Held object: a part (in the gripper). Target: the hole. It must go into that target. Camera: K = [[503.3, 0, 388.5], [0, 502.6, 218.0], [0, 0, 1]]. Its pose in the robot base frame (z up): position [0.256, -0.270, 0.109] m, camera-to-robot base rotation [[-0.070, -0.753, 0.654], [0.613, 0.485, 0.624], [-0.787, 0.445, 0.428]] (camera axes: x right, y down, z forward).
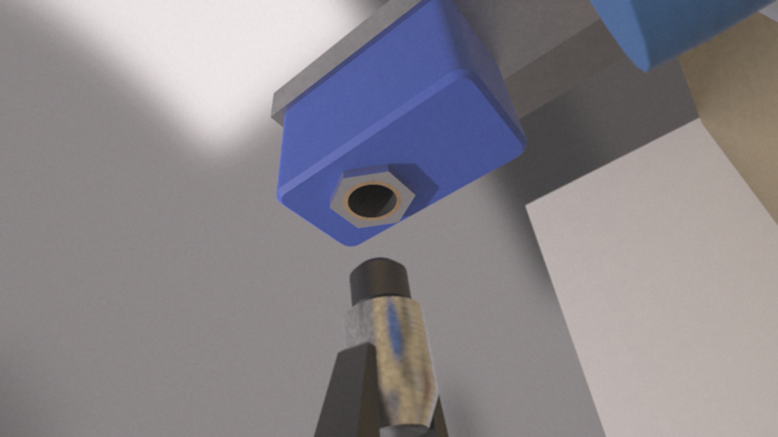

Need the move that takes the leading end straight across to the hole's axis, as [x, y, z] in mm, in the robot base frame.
[0.0, 5.7, 4.4]
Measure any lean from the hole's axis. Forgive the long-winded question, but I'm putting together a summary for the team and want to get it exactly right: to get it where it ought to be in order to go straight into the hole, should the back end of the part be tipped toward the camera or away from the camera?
Toward
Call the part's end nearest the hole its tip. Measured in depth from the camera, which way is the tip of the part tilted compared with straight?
Toward the camera
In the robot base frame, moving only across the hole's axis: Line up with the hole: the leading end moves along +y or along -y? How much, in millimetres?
+y, 5.7 mm
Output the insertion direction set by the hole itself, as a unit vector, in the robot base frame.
[1.00, 0.00, 0.00]
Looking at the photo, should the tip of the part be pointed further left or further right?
It should be pointed further right.
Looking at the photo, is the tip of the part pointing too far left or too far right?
It's pointing too far left.
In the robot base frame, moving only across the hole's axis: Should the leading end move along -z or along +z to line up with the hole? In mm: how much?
+z, 4.4 mm
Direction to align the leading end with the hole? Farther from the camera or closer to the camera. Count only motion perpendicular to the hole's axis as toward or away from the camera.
Farther
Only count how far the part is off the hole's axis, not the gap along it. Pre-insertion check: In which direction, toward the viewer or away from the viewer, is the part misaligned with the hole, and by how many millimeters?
Toward the viewer, 7.2 mm
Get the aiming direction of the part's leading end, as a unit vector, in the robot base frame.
[1.00, -0.08, 0.01]
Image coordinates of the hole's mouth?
(372, 201)
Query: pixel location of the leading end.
(377, 268)
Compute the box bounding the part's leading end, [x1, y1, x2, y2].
[357, 257, 397, 278]
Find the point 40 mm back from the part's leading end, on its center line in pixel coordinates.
(397, 425)
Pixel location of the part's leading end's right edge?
(397, 266)
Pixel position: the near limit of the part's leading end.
(376, 257)
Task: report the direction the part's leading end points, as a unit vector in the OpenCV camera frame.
[-0.12, -0.79, 0.60]
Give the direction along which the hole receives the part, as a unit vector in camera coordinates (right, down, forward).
[-0.07, -0.75, 0.65]
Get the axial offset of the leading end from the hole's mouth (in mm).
30.7 mm
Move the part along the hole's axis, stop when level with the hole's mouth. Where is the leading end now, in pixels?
(371, 185)
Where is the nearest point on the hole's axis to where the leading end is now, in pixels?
(377, 283)
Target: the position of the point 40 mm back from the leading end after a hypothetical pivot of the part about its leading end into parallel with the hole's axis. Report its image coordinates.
(387, 423)
